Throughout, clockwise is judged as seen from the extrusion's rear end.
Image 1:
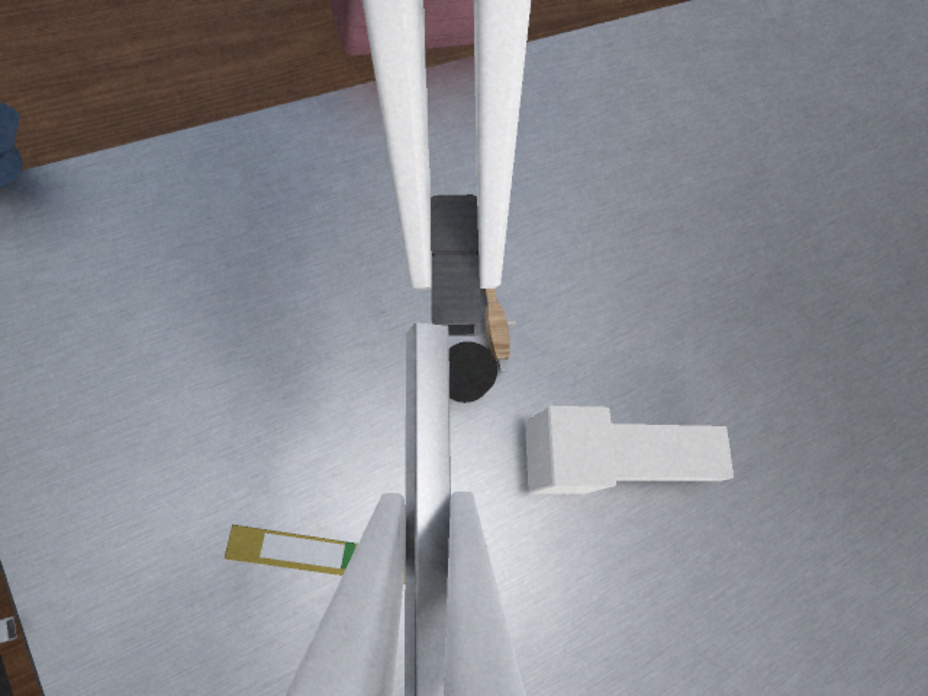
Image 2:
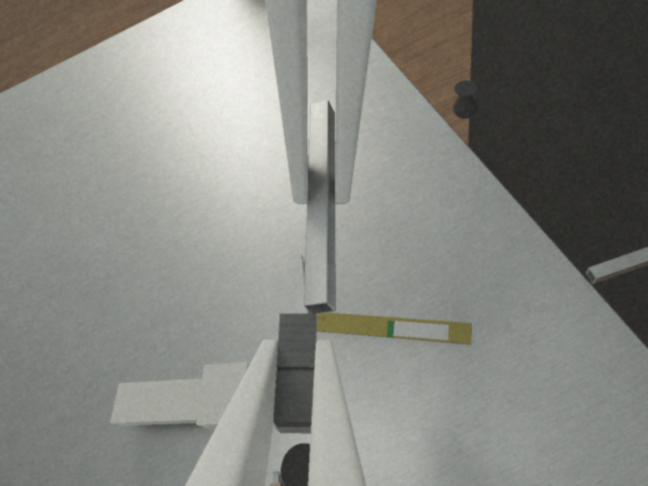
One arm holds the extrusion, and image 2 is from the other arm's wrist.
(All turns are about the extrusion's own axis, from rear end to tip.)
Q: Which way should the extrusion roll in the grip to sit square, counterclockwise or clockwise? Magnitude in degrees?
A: 21° counterclockwise
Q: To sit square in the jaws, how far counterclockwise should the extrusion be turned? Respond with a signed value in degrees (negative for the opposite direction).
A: 21
